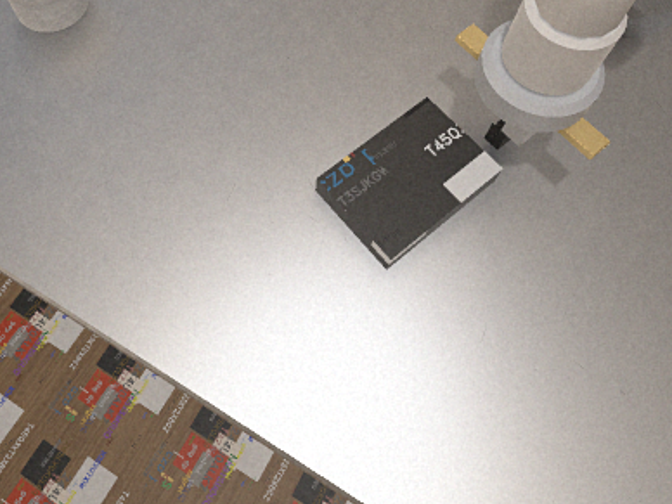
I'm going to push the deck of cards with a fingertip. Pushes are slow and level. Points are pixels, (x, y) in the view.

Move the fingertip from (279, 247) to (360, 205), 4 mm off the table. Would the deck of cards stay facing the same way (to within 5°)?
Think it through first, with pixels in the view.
In the view, it goes mostly right.
The center of mass is at (407, 179). Projected to the push's height, it's at (406, 183).
The push's line passes through the center of mass.
Pushing right, through the center of mass, slides it with almost no turn.
Answer: Yes.
